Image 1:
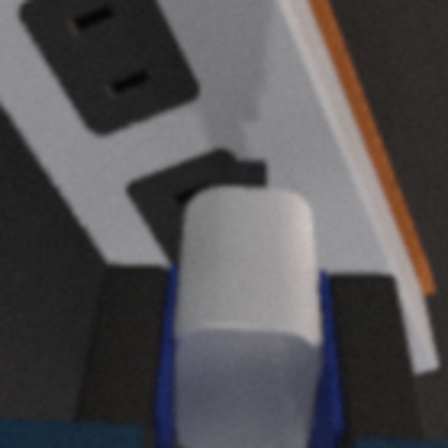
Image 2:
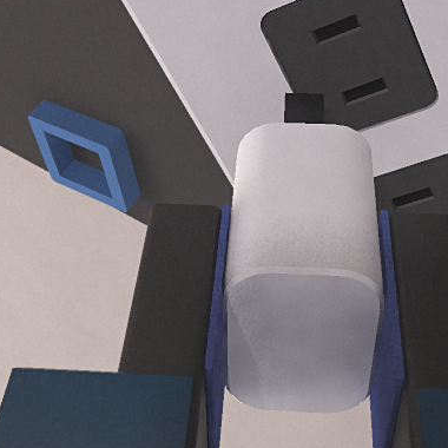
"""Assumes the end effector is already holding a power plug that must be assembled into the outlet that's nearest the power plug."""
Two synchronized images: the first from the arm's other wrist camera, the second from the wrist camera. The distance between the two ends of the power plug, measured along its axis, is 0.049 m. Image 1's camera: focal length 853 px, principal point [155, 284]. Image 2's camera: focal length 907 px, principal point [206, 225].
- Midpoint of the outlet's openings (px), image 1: [205, 220]
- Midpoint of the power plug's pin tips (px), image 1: [246, 192]
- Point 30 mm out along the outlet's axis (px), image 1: [197, 328]
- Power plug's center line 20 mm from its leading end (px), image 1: [245, 262]
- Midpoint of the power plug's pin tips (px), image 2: [302, 127]
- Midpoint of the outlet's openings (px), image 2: [351, 61]
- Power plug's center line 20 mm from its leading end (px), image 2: [301, 202]
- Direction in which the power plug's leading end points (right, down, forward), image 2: [0.09, -0.65, 0.75]
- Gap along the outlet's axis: 4.7 mm
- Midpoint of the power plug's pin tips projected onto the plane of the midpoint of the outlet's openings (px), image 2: [302, 112]
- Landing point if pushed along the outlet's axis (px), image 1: [246, 177]
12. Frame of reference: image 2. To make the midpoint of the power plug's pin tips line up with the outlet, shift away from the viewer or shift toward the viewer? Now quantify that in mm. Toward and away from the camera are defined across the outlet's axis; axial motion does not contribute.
9.5 mm toward
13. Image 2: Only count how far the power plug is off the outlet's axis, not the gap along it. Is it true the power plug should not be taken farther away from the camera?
Yes
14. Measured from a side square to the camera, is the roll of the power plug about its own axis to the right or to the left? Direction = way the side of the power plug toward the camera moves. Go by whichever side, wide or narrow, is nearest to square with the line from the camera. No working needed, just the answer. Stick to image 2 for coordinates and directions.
Right
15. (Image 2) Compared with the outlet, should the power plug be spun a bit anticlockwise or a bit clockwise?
anticlockwise
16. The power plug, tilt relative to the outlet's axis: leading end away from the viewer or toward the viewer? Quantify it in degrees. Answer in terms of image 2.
0 degrees
